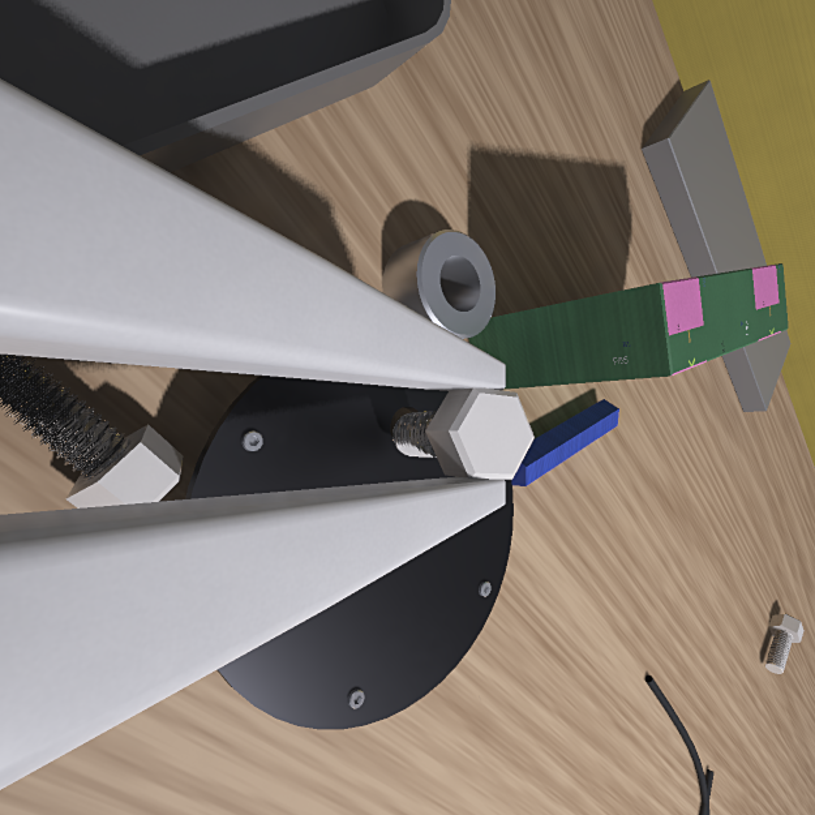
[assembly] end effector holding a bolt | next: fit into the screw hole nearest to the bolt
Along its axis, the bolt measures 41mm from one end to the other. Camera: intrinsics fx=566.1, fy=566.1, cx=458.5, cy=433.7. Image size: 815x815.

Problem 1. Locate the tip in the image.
(412, 434)
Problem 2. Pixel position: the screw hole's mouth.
(408, 428)
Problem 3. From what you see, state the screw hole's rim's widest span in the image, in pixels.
43 px
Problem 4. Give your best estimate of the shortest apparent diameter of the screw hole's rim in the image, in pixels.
34 px
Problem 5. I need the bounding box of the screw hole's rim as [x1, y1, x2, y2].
[390, 406, 424, 449]
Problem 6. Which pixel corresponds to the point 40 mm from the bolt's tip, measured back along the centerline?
(495, 434)
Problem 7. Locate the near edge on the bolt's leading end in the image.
(392, 434)
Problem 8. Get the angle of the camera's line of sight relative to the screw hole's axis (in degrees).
38°
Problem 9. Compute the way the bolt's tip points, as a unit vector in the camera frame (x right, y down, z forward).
[-0.51, 0.00, 0.86]
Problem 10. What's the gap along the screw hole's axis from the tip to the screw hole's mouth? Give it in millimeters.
7.8 mm
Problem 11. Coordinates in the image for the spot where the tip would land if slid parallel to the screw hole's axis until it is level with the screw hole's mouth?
(394, 434)
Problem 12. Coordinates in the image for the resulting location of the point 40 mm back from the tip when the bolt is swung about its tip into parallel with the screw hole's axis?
(526, 434)
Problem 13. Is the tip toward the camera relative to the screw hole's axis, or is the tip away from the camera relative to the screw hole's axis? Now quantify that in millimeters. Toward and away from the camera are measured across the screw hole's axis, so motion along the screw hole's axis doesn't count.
toward, 4.7 mm
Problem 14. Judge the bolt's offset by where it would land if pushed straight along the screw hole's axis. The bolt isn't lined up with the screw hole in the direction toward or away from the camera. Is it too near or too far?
Too near
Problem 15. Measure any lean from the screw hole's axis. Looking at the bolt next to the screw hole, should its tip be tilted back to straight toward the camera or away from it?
Its tip should be tilted back toward the camera.
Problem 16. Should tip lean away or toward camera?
toward
